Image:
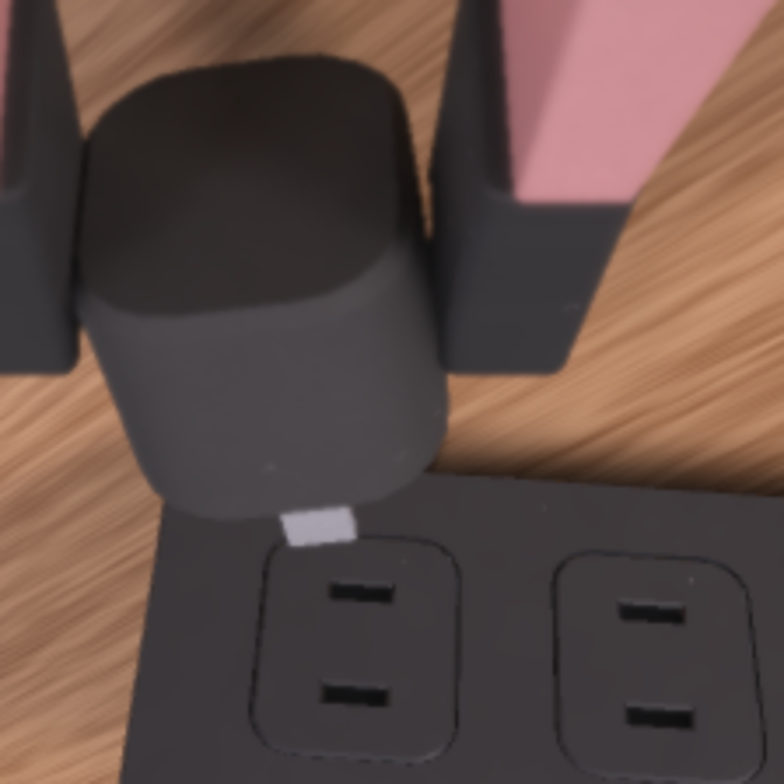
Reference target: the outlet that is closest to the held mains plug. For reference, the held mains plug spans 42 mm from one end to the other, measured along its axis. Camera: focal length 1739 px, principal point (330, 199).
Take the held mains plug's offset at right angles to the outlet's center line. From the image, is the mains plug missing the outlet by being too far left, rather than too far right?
Yes
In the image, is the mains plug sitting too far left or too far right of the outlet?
Left
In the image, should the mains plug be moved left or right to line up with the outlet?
Right
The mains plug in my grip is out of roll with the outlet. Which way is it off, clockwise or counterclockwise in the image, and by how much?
Counterclockwise, by 5.1°.
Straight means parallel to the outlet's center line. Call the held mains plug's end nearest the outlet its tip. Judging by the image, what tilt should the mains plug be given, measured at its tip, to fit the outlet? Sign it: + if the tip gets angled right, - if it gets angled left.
-10.5°
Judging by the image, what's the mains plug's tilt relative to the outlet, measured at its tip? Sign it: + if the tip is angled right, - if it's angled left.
10.5°
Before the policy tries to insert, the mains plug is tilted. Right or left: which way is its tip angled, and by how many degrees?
Right, 10.5 degrees
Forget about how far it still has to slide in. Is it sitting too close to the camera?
Yes
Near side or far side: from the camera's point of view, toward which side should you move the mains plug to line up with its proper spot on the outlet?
Far side
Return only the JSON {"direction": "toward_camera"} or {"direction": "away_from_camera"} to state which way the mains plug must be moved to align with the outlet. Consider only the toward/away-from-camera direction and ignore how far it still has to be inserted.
{"direction": "away_from_camera"}
